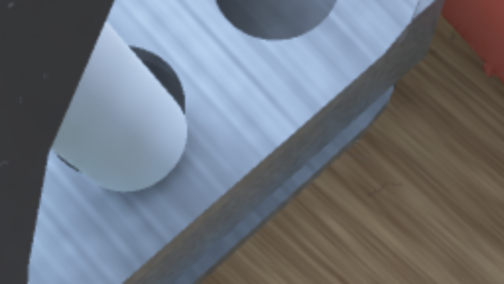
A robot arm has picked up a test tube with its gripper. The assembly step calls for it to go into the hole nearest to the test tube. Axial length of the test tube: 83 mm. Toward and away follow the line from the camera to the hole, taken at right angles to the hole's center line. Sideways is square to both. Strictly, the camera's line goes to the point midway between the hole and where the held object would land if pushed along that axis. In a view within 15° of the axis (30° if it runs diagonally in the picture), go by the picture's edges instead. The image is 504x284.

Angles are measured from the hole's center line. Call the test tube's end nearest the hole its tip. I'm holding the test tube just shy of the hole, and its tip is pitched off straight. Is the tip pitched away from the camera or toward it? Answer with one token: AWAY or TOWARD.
TOWARD
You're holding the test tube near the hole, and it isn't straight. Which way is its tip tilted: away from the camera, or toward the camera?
toward
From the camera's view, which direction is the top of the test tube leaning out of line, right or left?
Left
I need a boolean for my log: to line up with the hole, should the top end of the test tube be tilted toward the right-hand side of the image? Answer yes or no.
yes
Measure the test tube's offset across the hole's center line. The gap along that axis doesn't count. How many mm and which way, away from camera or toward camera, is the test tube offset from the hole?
5.0 mm toward the camera.
